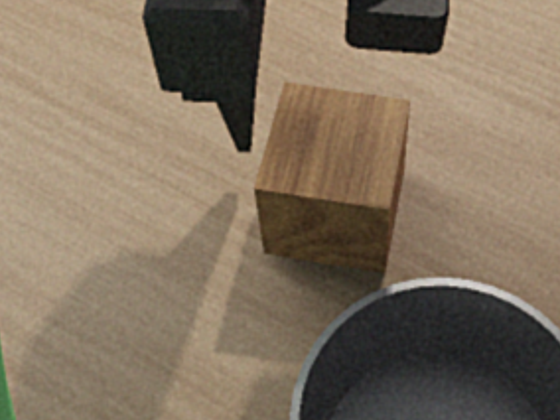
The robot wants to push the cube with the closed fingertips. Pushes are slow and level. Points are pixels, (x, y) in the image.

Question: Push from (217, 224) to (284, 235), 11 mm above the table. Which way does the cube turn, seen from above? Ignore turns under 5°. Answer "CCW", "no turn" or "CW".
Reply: CCW
